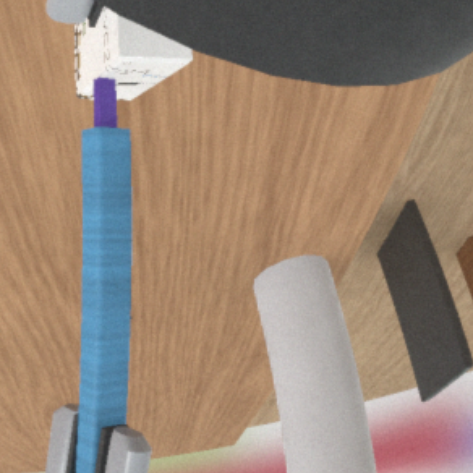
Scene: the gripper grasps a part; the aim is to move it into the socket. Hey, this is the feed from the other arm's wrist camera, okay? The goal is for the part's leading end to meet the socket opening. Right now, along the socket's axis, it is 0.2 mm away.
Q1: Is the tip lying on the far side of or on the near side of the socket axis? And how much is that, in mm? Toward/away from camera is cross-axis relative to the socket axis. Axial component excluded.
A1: near side, 5.7 mm
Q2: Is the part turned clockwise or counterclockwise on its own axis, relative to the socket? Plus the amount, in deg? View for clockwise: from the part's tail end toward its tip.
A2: Hard to tell from this view: probably between 31.0° clockwise and 8.0° counterclockwise. A closer look or another angle would help.
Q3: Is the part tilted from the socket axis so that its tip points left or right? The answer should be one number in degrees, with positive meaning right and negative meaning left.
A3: 0.0
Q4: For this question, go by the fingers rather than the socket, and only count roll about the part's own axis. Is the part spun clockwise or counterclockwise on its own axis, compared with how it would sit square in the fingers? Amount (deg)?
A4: Hard to tell from this view: somewhere between 6.0° clockwise and 33.0° counterclockwise. I'd look again from closer, or from another side.
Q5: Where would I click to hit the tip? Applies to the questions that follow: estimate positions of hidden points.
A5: (104, 79)
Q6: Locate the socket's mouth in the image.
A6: (127, 83)
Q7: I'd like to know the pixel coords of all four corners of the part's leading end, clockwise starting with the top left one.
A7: (92, 79), (99, 77), (115, 78), (109, 80)
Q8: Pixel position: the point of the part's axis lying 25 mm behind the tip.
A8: (107, 220)
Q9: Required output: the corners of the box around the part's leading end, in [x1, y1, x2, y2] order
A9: [92, 77, 115, 80]
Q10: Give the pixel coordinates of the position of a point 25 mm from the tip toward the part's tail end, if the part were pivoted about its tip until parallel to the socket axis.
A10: (107, 220)
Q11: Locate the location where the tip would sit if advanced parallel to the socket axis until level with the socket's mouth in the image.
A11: (104, 78)
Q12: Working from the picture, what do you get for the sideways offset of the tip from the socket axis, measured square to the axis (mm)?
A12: 7.1 mm
